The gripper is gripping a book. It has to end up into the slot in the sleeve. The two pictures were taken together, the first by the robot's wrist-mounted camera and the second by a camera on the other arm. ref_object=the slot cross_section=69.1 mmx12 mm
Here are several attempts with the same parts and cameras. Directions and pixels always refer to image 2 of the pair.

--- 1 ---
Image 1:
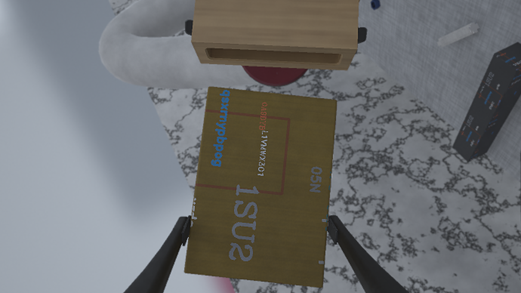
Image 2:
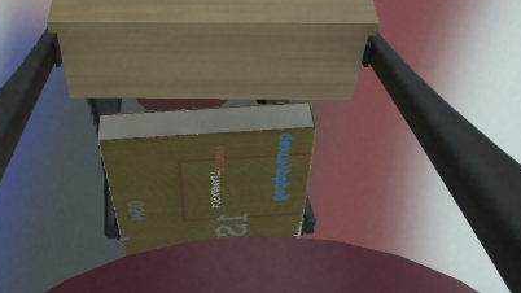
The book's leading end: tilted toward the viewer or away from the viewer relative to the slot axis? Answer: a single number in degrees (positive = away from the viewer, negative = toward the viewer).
0
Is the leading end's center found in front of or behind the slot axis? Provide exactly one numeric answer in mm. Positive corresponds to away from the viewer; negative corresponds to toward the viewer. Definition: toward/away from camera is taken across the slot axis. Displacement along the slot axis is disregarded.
-6.7
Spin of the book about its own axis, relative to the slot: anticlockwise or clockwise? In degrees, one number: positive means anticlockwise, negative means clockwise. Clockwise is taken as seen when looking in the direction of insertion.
-3
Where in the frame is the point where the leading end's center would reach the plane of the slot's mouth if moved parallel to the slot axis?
(207, 83)

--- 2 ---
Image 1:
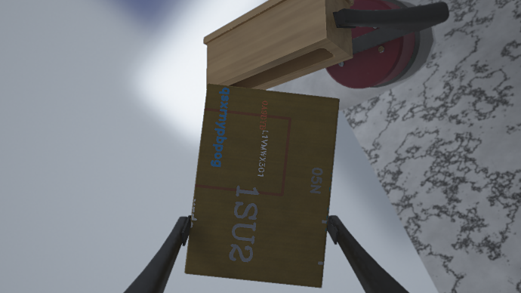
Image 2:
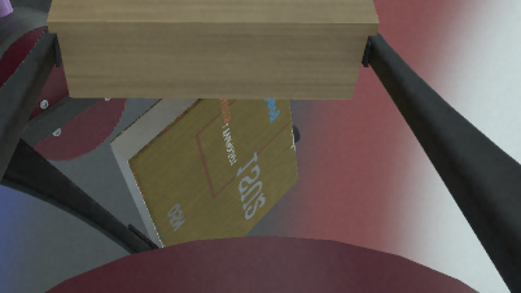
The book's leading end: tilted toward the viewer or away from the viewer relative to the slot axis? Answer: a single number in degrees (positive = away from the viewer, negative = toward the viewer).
0
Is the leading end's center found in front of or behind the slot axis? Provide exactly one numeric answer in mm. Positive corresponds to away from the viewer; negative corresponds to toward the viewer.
3.7
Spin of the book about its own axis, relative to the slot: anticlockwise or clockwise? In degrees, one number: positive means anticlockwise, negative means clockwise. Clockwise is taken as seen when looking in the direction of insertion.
-43
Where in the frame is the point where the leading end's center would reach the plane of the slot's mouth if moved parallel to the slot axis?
(200, 55)
